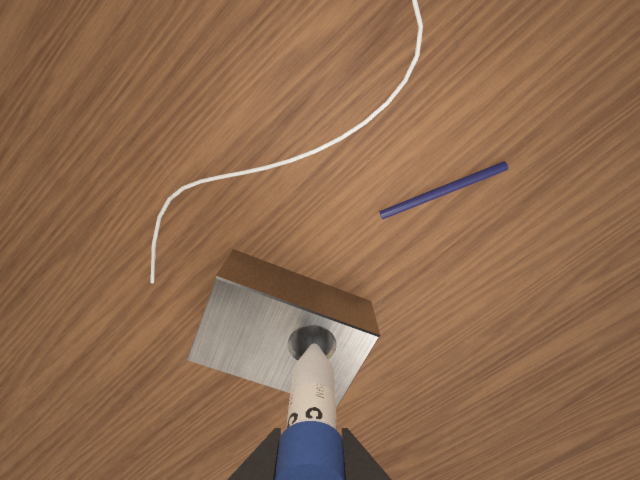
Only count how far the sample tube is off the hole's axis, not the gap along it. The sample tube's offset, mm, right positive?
1.2 mm

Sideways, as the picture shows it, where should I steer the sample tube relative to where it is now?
Further left

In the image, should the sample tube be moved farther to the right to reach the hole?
No
